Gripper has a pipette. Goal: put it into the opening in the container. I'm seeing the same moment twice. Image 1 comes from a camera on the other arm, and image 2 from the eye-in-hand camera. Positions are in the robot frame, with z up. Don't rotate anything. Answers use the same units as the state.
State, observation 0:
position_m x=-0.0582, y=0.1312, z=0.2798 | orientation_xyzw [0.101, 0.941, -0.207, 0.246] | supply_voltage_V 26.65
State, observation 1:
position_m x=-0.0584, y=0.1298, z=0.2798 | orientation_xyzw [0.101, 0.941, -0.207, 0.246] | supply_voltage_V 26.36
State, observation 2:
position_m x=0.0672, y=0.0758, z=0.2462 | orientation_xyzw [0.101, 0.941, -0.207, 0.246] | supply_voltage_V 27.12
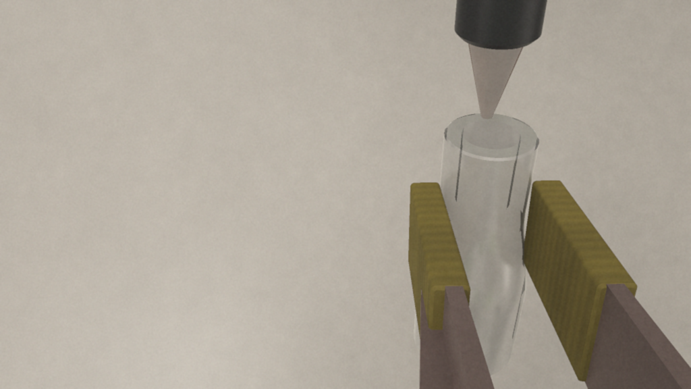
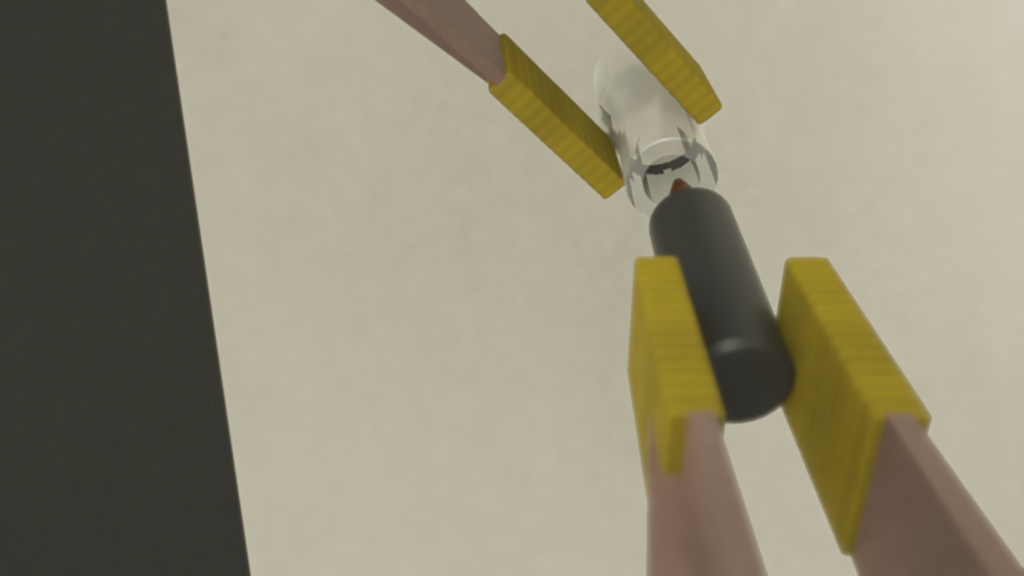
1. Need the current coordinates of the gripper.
x=0.0672, y=0.0758, z=0.2462
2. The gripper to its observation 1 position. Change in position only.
x=-0.1256, y=0.0540, z=0.0336
